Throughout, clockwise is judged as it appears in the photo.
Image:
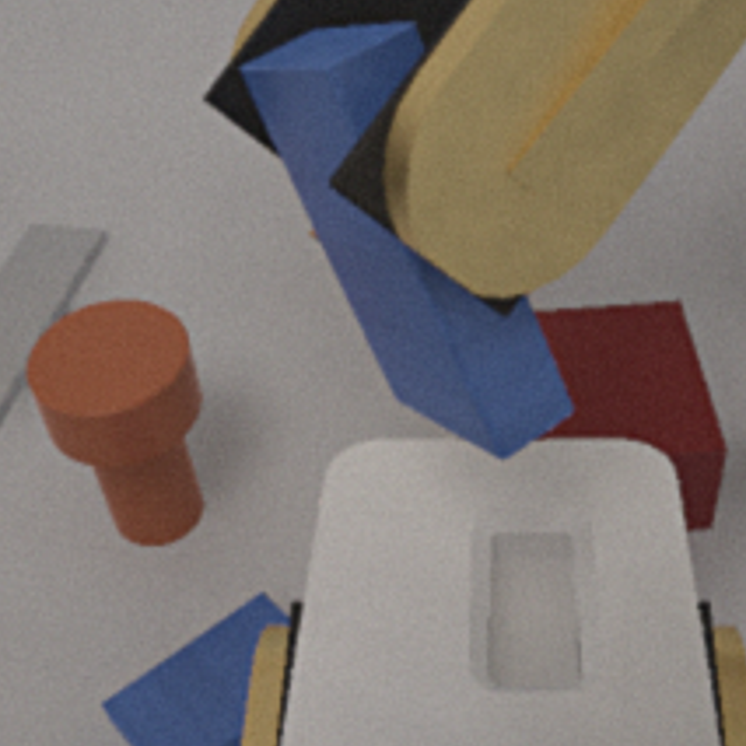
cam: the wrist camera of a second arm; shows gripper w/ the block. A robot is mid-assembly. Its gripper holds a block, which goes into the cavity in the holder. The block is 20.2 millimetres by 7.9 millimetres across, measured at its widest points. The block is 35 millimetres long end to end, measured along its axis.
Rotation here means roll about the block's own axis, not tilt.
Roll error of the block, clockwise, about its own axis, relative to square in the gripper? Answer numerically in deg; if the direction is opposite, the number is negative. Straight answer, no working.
-1.7
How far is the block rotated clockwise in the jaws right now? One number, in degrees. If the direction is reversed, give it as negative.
-1.7
